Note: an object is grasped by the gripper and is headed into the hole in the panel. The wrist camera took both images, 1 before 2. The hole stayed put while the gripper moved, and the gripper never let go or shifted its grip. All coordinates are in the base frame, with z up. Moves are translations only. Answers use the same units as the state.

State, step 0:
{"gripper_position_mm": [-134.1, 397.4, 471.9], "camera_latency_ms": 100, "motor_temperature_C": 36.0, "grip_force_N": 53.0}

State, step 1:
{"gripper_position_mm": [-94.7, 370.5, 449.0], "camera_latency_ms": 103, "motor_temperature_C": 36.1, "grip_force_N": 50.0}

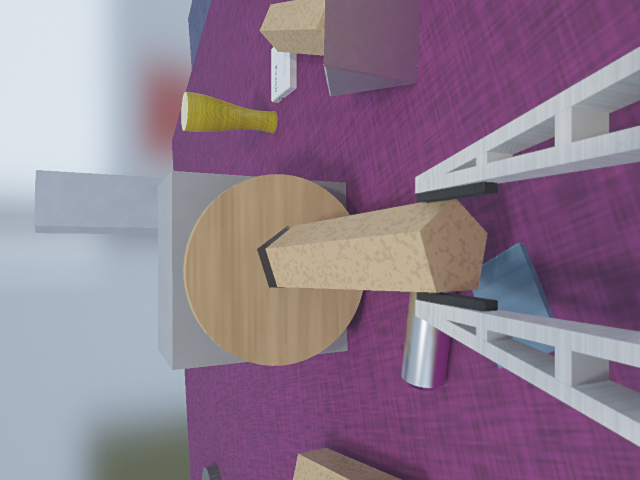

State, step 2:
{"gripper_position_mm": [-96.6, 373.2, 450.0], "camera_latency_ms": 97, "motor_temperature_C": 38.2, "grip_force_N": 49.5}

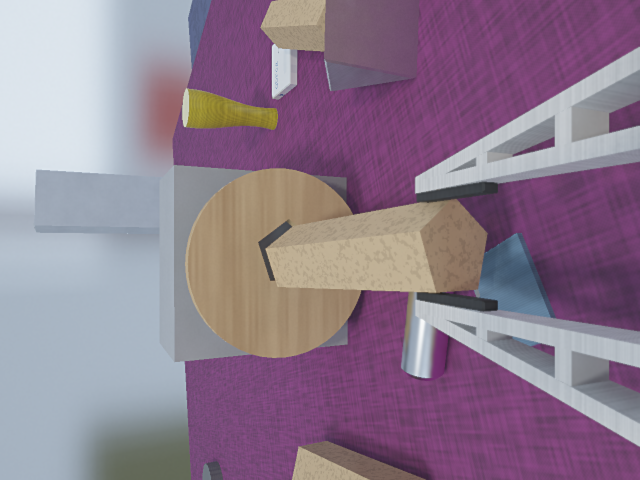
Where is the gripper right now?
[-96.6, 373.2, 450.0]
